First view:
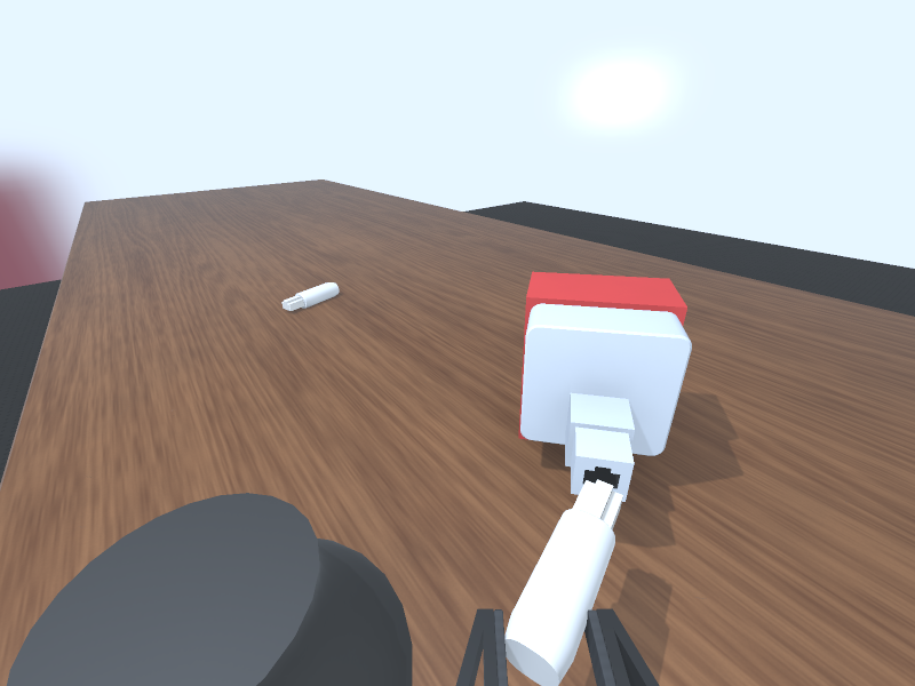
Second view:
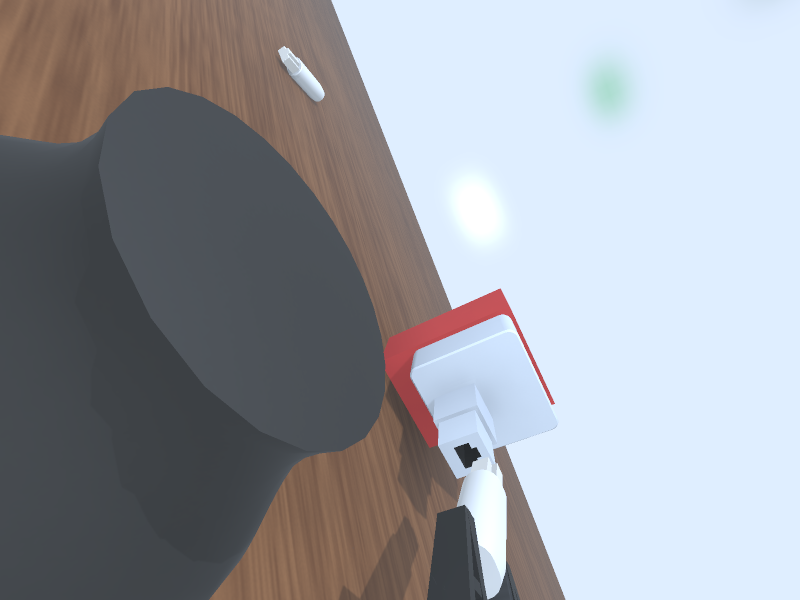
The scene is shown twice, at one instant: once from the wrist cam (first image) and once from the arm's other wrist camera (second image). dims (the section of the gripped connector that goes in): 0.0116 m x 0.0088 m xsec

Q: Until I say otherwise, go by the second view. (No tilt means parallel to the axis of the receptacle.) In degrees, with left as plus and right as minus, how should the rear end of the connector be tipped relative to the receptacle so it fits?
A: -7.2°
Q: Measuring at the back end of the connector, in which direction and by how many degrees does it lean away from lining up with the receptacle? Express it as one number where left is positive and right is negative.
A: +7.2°
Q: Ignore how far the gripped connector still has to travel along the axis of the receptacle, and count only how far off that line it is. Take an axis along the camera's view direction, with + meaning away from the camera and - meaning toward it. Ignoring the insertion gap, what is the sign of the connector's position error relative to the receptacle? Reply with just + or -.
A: -
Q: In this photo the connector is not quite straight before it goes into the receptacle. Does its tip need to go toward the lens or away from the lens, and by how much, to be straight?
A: Toward the lens, 19.0°
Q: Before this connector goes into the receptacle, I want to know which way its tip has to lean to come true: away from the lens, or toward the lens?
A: Toward the lens
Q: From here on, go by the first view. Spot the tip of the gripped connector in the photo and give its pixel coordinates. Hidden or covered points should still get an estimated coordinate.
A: [603, 494]
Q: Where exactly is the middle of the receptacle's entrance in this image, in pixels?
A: [601, 479]
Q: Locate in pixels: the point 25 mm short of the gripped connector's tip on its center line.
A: [576, 556]
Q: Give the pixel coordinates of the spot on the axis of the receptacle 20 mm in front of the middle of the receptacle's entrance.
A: [605, 526]
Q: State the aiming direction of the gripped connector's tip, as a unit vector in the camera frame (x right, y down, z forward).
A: [0.54, -0.41, 0.73]
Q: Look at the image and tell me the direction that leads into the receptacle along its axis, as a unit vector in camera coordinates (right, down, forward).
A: [0.22, -0.46, 0.86]
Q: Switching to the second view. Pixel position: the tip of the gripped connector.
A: [486, 473]
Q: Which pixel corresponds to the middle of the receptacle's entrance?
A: [466, 455]
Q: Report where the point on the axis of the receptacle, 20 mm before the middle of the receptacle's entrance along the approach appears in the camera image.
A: [469, 492]
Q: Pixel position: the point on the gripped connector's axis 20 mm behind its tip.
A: [483, 499]
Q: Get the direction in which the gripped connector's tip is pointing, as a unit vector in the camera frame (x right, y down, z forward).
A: [0.28, 0.02, 0.96]
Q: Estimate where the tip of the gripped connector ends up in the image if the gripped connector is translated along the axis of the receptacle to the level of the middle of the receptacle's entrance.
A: [483, 447]
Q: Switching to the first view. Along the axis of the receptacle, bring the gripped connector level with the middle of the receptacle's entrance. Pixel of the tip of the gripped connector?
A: [600, 461]
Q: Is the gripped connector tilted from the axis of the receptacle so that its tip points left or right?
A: right
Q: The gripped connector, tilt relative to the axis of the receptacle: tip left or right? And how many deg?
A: right, 20.0 degrees
